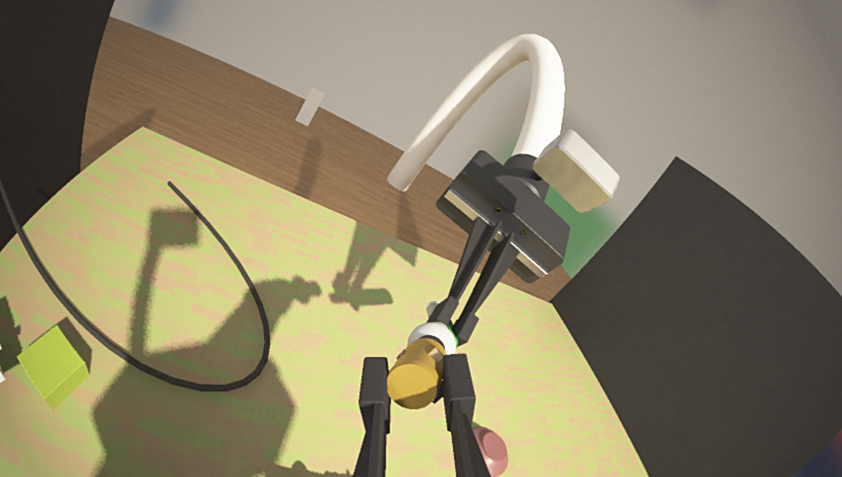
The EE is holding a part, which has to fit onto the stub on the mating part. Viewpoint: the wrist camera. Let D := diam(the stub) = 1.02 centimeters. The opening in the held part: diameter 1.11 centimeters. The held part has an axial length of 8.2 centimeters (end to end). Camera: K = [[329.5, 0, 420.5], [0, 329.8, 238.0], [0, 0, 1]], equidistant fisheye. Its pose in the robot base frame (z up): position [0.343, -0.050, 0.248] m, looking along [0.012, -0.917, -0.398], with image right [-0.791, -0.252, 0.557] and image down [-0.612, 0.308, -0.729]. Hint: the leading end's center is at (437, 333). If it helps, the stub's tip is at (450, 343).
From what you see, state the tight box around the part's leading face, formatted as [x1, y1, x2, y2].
[425, 321, 449, 344]

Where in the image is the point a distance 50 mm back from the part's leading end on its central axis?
(424, 360)

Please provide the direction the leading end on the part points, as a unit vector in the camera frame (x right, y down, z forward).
[0.17, 0.03, 0.99]

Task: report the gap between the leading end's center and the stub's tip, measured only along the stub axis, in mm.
10.2 mm

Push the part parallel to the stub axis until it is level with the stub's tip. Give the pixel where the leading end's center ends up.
(436, 329)

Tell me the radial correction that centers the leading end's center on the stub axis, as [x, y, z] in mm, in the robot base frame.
[-13.1, 0.9, -1.8]

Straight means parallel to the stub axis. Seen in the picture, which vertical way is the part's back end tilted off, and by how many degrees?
Down, 2°

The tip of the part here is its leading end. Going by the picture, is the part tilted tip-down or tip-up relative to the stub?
tip-up

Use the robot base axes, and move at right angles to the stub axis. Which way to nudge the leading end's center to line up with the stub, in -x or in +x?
-x

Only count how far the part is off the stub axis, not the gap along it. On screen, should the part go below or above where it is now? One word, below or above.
below

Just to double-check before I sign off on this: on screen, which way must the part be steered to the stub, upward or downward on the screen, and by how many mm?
Downward, 9.6 mm

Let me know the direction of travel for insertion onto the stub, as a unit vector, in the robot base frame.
[0.00, -0.89, -0.46]
